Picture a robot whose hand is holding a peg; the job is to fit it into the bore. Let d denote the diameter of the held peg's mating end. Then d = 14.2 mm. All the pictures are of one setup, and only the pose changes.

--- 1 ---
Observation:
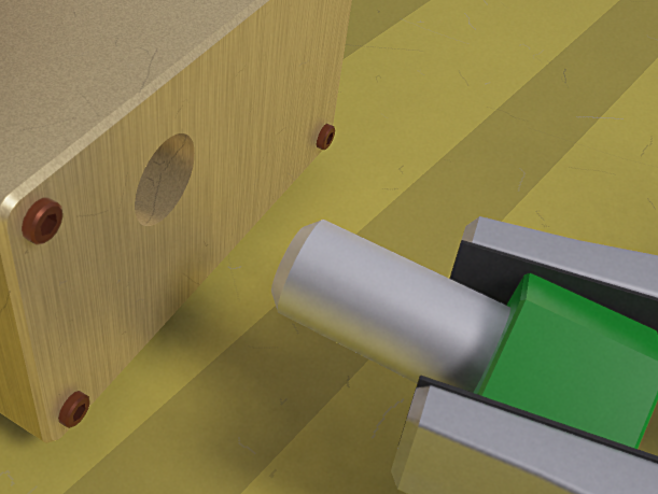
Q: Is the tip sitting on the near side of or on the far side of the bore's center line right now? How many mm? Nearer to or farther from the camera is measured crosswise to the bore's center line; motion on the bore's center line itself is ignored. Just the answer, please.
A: far side, 3 mm
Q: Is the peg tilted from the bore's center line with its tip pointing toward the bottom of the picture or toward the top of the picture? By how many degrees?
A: 0 deg

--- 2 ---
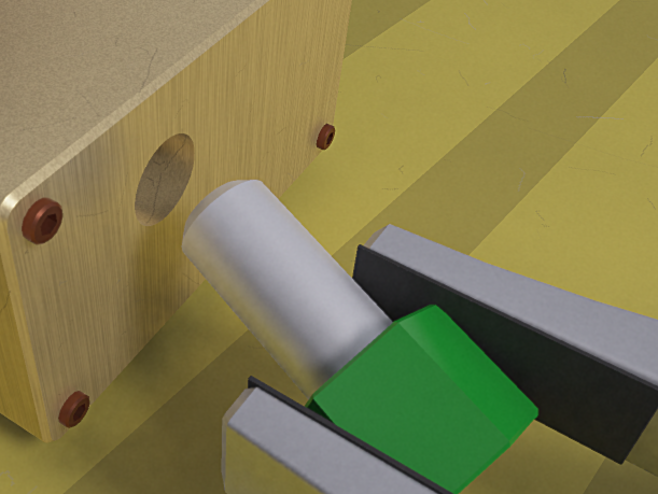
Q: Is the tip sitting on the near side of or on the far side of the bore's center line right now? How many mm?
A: near side, 3 mm
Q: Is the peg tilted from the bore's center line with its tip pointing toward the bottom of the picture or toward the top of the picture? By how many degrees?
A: up, 21 deg

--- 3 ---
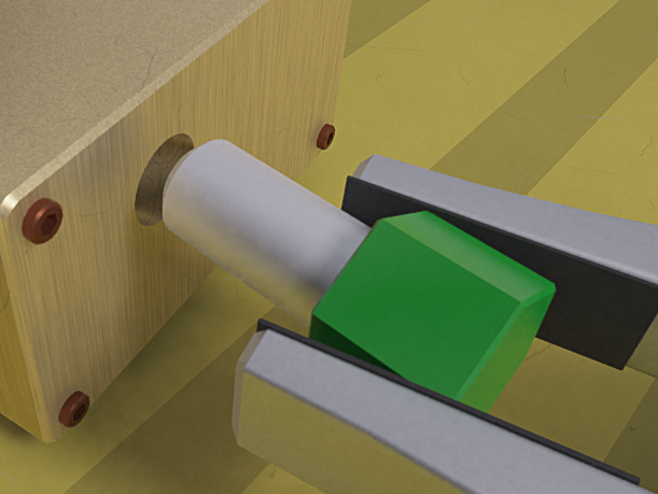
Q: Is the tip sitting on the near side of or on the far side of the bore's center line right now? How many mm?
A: near side, 5 mm
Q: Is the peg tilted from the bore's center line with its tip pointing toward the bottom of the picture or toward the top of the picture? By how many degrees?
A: up, 7 deg

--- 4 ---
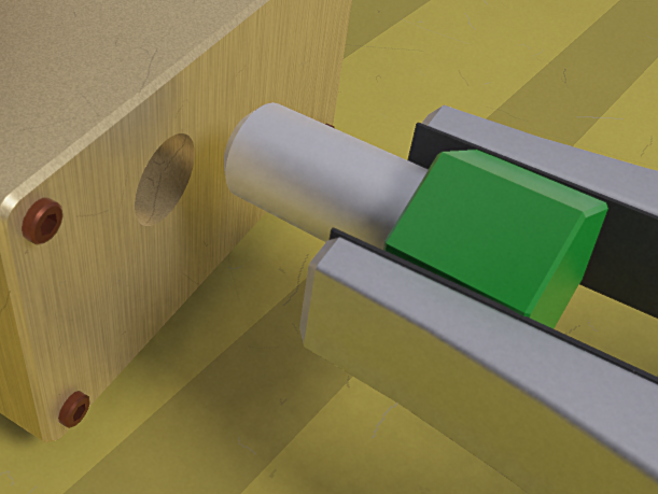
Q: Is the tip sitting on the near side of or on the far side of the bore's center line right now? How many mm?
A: far side, 3 mm
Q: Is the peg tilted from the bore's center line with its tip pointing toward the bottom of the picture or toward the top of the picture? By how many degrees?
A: up, 2 deg

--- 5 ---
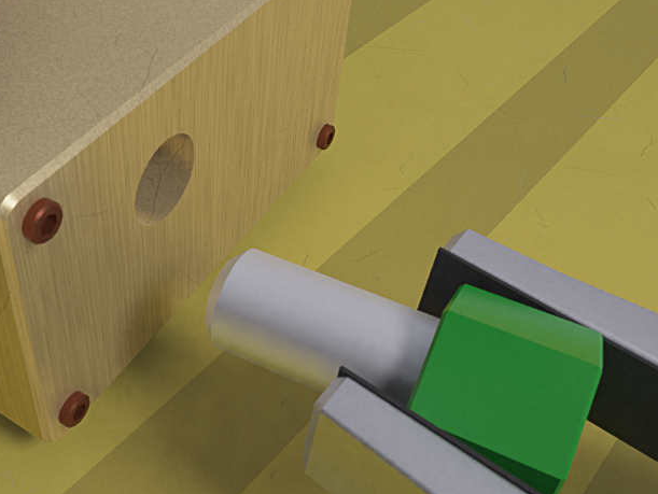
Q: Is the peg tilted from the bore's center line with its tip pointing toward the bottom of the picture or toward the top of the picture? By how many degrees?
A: down, 5 deg

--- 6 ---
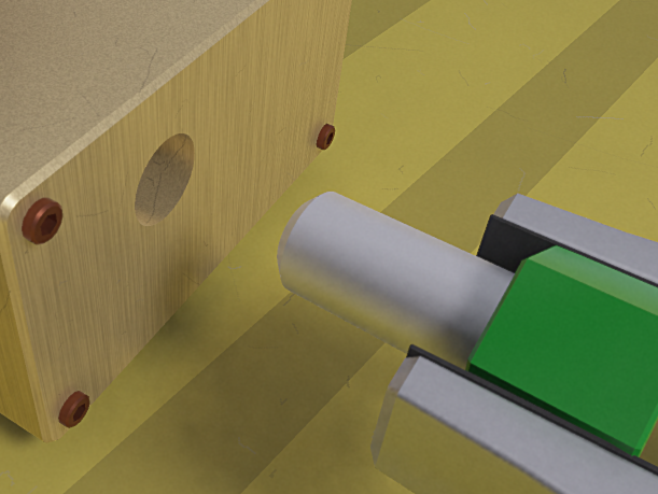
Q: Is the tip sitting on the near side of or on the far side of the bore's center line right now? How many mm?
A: near side, 1 mm
